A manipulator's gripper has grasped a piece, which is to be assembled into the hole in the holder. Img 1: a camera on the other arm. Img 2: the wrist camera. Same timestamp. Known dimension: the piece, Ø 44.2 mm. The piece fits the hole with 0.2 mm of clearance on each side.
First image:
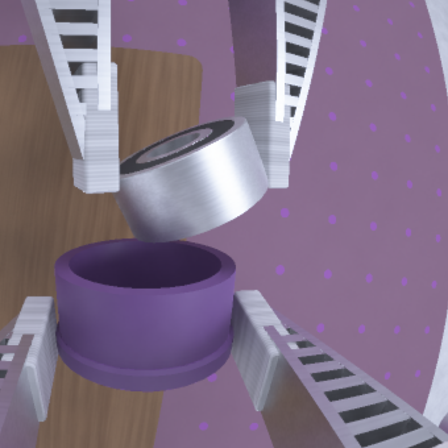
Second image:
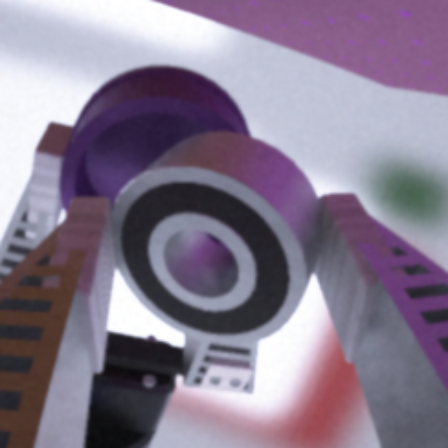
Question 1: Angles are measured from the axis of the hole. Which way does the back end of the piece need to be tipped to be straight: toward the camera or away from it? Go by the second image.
The back end needs to be tipped away from the camera.
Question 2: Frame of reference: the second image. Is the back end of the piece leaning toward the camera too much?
Yes
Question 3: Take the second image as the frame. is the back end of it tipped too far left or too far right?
left
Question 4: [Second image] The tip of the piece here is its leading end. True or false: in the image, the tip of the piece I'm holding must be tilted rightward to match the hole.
False
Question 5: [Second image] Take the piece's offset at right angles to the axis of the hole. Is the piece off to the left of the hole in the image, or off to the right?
It's off to the right.
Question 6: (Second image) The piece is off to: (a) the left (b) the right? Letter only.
b
